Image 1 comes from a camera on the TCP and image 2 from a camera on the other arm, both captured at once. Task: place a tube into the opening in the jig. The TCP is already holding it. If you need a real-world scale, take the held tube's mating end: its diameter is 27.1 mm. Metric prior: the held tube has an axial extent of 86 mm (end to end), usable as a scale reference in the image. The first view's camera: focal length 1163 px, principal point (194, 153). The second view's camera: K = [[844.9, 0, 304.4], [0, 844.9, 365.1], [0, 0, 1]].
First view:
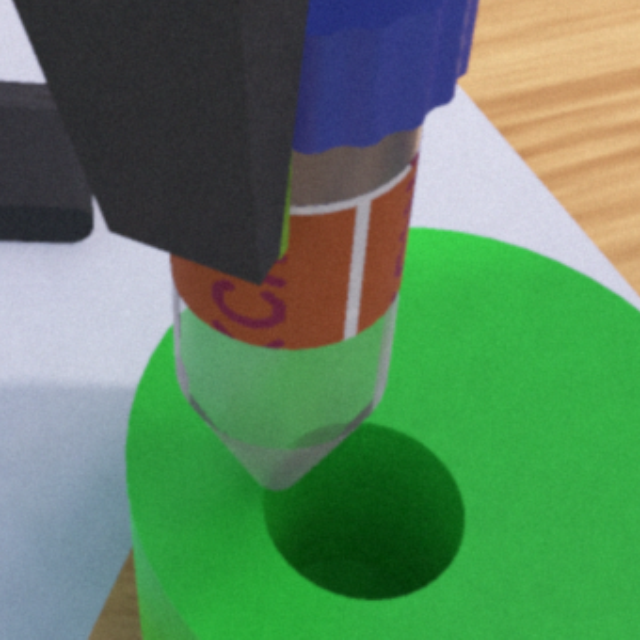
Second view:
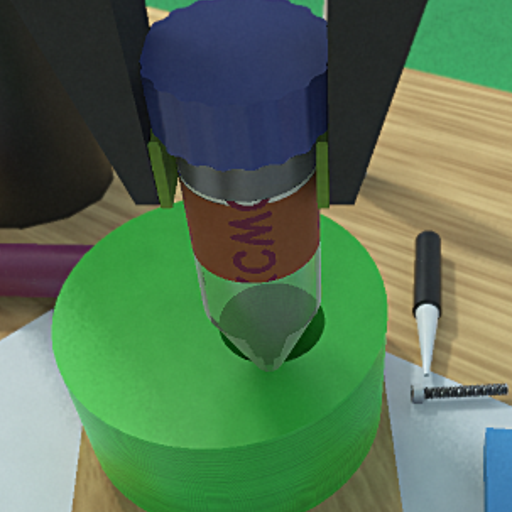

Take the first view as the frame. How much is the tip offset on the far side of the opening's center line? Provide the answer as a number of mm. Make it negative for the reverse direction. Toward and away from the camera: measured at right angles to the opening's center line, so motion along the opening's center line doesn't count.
4

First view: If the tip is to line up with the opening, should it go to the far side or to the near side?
near side

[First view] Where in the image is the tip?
(276, 469)

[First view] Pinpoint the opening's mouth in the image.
(363, 505)

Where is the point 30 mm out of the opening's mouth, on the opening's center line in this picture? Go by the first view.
(381, 366)

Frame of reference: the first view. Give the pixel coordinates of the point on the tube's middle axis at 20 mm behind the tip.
(280, 380)

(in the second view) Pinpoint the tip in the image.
(269, 360)

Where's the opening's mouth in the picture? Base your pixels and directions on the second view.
(271, 321)

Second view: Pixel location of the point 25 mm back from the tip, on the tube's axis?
(262, 293)

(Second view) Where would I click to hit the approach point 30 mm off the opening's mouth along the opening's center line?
(263, 237)

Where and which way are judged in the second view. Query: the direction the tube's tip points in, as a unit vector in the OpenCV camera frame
[0.03, 0.61, 0.79]

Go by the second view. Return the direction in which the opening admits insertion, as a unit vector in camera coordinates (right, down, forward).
[0.03, 0.61, 0.79]

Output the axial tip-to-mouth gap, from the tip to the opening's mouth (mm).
0 mm

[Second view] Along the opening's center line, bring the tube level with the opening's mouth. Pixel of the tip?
(269, 361)

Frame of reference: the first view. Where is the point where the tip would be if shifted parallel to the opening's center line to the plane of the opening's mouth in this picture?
(276, 469)

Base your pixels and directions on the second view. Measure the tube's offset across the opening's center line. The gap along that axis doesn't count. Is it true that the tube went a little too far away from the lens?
No

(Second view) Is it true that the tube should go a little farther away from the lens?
Yes

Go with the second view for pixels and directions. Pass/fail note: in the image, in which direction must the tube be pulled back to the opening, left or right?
Right

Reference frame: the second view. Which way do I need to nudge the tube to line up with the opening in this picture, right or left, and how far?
Right, 2 mm
